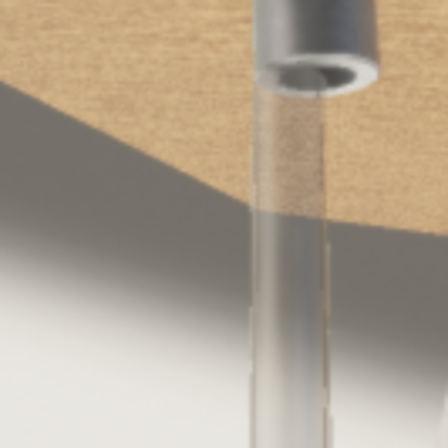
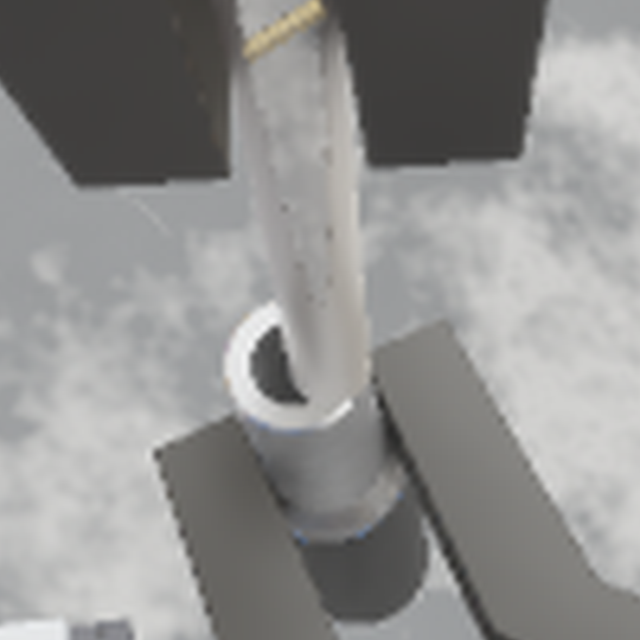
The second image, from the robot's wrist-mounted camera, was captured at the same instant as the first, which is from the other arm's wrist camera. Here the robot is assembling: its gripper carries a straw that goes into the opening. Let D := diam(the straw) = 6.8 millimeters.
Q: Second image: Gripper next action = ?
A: Swing the straw's back end 3° farther from the camera, pivoting on its tip. Shift the straw 2.9 mm left and 1.5 mm farther from the camera. Then guide it straight in.
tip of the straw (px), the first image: [288, 79]
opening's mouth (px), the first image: [318, 78]
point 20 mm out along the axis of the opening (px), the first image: [328, 293]
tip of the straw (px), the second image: [330, 366]
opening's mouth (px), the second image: [294, 363]
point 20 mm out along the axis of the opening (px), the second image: [270, 294]
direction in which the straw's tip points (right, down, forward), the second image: [-0.04, 0.34, 0.94]
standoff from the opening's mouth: 0.4 mm
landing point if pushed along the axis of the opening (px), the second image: [330, 368]
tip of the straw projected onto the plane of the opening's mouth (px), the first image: [288, 75]
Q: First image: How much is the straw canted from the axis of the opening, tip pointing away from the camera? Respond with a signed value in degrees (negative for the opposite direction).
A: 3
